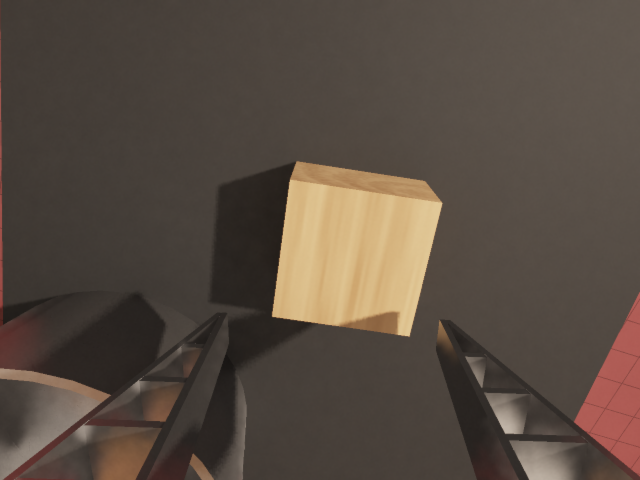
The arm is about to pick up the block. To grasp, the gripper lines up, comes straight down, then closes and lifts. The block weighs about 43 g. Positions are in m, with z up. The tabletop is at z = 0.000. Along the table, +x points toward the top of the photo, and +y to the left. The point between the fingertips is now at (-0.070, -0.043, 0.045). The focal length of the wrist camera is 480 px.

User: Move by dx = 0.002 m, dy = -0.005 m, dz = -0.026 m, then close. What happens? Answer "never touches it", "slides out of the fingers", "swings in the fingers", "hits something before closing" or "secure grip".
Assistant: secure grip
